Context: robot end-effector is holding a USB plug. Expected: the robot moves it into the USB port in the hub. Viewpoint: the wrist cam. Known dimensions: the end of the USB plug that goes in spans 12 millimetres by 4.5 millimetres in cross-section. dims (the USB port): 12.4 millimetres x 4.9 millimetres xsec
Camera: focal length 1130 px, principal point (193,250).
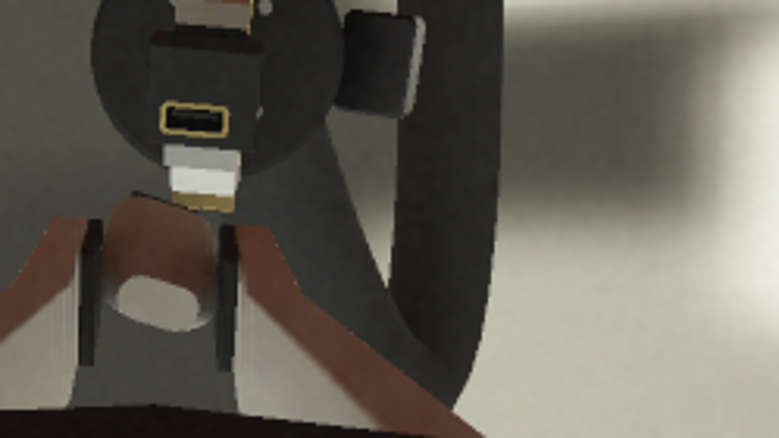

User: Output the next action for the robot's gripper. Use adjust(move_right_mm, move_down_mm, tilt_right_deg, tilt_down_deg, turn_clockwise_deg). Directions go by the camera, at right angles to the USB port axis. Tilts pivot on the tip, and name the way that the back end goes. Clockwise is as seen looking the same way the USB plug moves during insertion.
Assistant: adjust(3.1, -3.2, -4, 3, -14)

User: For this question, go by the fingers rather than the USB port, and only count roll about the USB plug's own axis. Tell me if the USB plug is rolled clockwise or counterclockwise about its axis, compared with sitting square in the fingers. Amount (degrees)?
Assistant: Clockwise, 16°
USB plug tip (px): (161,212)
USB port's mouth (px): (194,120)
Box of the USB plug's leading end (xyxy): [124, 189, 199, 234]
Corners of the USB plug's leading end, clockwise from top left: (132,189), (199,210), (190,234), (124,213)
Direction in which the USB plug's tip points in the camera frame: [-0.01, -0.31, 0.95]
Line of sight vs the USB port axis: 15°

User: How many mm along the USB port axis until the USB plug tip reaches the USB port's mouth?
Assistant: Hard to tell from nearly end-on: roughly 42 to 67 mm. A look from the side would help.
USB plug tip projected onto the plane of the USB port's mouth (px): (179,134)
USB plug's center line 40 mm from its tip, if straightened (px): (140,305)
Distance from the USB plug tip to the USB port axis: 4.4 mm
